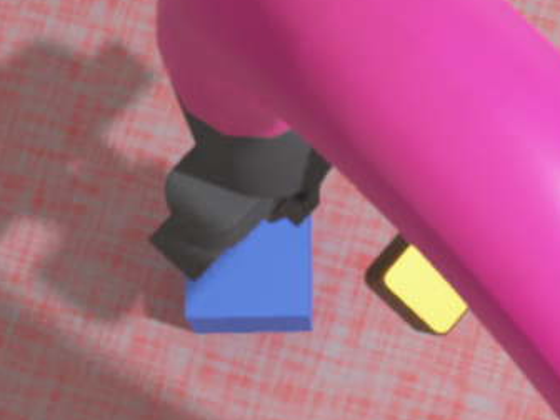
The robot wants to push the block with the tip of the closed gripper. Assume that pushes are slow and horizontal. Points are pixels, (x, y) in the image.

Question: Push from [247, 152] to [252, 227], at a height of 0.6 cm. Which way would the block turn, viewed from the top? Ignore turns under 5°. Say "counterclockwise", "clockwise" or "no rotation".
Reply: no rotation

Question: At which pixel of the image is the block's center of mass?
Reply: [250, 264]

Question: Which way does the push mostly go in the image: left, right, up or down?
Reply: down
